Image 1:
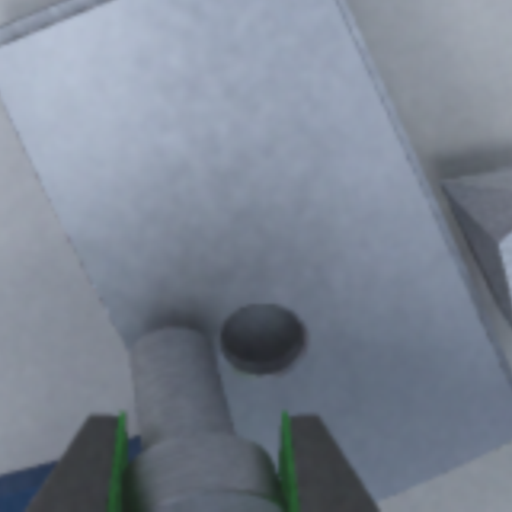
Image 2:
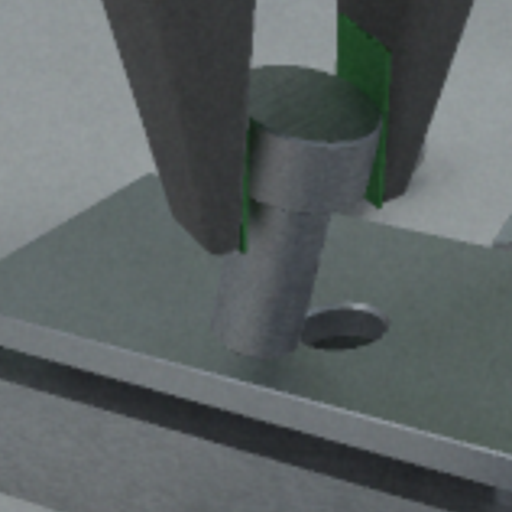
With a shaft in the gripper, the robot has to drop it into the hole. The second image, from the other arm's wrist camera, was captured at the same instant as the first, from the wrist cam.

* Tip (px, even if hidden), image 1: (170, 352)
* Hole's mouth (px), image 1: (262, 342)
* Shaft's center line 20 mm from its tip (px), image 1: (186, 430)
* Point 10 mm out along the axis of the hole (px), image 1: (265, 368)
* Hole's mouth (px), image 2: (340, 325)
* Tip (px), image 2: (254, 336)
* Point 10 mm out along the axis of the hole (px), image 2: (336, 271)
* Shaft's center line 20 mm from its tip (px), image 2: (278, 232)
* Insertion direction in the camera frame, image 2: [0.03, 0.87, 0.49]
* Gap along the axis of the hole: 4 mm
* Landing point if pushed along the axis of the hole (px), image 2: (256, 356)
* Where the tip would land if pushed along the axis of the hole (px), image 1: (171, 343)
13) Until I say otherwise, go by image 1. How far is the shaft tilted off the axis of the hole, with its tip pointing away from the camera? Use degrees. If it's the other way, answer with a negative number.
-15
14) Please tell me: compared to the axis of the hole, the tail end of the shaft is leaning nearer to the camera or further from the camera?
Further
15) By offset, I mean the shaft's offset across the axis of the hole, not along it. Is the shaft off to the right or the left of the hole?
It's off to the left.
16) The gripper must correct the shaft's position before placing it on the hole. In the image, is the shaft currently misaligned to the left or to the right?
To the left
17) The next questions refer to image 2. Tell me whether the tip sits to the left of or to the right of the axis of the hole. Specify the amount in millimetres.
14 mm left
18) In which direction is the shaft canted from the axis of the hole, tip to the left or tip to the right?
Left
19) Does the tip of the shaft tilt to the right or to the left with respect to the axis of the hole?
Left
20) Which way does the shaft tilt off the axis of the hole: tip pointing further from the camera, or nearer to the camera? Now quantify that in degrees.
8 degrees further
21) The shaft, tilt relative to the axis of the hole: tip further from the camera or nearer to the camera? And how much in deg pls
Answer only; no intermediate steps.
8 degrees further
